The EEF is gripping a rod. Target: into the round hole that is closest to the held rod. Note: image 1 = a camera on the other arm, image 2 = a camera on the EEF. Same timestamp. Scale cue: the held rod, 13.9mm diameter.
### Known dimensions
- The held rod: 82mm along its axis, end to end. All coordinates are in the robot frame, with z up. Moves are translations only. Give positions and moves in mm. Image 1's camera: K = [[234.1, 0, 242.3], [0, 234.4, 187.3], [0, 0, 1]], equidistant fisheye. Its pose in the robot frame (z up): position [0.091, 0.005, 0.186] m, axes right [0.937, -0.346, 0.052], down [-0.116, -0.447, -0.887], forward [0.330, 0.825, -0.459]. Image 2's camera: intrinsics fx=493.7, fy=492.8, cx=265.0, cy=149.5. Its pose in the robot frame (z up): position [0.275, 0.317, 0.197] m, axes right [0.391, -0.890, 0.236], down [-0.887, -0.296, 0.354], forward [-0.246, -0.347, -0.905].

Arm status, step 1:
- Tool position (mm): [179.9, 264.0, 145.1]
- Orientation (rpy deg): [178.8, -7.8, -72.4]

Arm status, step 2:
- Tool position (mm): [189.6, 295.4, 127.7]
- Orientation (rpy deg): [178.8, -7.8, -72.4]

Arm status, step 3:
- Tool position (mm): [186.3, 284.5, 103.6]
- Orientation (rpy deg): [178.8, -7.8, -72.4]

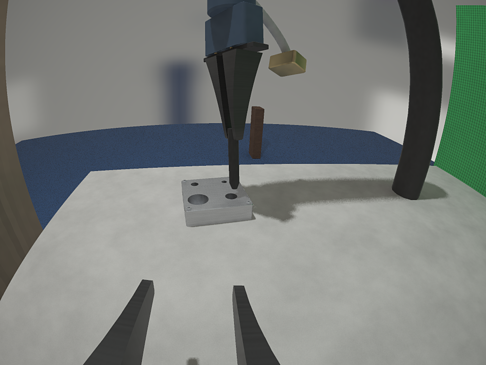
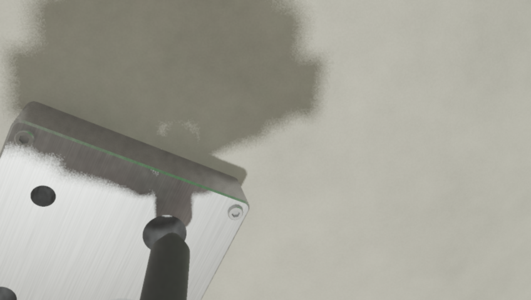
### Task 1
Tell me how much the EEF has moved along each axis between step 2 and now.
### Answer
[-3.3, -10.9, -24.1]
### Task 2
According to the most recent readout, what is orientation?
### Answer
[178.8, -7.8, -72.4]
